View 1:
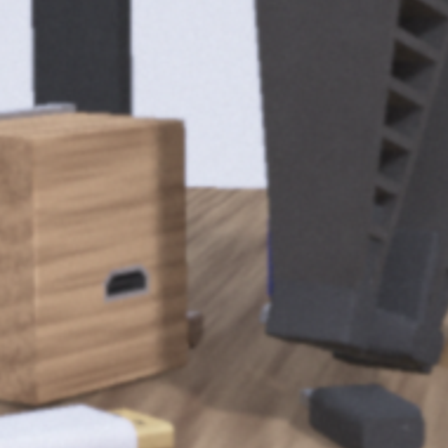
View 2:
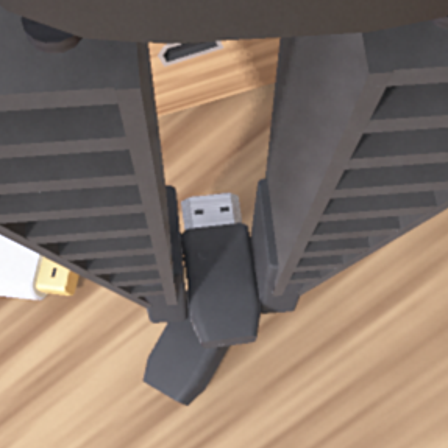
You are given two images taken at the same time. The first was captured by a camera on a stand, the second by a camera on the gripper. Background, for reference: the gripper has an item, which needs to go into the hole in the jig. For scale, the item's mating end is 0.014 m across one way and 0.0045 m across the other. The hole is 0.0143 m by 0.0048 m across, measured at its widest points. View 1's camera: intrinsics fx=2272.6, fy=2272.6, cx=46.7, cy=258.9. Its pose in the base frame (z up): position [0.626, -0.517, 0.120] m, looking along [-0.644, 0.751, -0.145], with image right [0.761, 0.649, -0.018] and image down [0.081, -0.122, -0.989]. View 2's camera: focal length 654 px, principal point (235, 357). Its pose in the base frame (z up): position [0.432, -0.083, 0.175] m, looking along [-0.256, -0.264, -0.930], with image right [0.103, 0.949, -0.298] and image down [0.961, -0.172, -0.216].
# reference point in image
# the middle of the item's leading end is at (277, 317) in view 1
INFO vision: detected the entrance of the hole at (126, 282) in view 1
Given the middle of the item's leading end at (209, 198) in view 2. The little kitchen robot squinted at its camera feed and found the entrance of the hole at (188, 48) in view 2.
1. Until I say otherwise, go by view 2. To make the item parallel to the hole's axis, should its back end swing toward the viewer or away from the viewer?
Toward
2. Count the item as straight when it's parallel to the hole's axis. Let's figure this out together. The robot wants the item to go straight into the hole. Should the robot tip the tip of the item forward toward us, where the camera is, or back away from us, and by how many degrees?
Back away from us, 3 degrees.
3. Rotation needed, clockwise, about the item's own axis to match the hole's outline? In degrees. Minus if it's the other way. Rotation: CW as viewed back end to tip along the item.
-20
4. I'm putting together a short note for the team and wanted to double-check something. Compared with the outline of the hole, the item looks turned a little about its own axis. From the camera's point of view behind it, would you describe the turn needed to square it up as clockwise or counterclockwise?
Counterclockwise
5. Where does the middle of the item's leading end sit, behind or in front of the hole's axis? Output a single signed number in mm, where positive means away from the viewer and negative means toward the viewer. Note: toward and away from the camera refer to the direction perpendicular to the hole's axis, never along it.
+4
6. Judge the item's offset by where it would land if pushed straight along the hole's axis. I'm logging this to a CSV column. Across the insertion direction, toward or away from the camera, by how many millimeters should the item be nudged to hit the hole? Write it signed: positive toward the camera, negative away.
4
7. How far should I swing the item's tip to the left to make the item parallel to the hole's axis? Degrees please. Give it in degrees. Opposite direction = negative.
-2
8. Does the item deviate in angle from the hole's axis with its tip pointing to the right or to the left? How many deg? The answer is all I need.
2° left
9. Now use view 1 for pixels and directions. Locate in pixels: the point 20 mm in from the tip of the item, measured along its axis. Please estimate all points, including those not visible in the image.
(358, 332)
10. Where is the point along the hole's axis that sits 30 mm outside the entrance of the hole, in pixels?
(235, 294)
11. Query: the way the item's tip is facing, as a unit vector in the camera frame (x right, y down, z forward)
[-0.77, -0.14, 0.62]
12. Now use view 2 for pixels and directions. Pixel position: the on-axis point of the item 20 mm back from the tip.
(220, 275)
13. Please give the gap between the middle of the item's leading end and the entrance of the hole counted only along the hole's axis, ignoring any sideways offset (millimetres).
41
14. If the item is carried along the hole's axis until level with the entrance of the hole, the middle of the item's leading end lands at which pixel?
(194, 58)
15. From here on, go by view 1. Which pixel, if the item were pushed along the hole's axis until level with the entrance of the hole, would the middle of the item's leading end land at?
(127, 299)
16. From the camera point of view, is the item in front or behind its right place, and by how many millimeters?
Behind, 1 mm
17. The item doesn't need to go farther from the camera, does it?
No, it doesn't.
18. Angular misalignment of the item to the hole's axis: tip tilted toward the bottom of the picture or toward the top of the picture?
Up
